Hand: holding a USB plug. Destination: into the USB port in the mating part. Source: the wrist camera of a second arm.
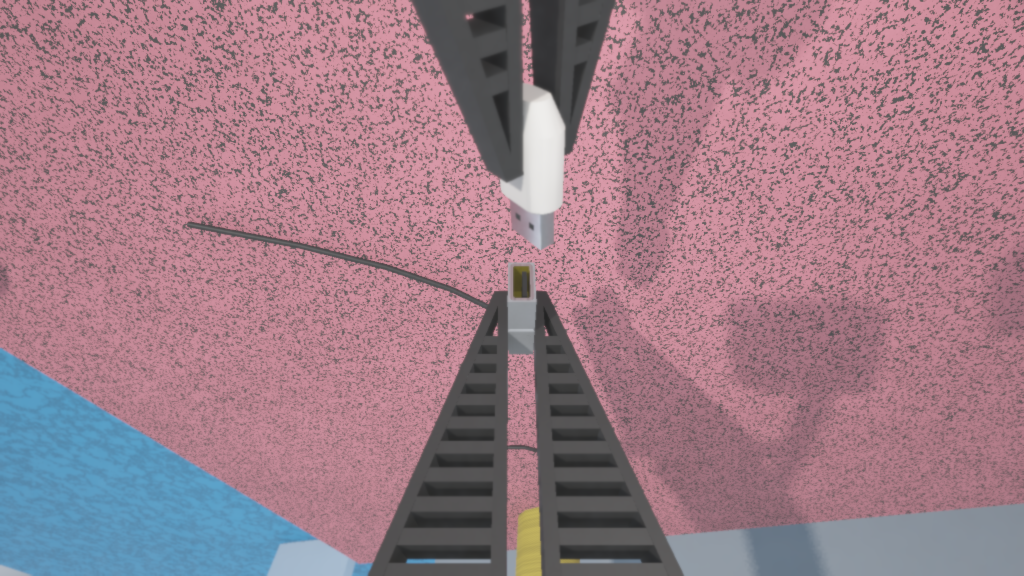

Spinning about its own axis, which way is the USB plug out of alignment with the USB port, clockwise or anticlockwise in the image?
It's out anticlockwise.
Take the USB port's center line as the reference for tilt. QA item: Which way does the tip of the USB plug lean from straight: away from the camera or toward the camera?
The tip leans 4° toward the camera.
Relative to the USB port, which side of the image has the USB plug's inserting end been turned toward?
Right
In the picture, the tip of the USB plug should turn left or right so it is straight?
left
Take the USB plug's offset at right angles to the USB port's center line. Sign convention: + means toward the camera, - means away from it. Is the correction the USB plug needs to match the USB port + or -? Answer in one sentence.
The correction is -.
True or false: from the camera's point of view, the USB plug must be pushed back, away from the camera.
True
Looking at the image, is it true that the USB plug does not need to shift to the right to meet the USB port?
Yes
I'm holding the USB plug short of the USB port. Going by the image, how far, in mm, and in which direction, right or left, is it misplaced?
2.5 mm, right
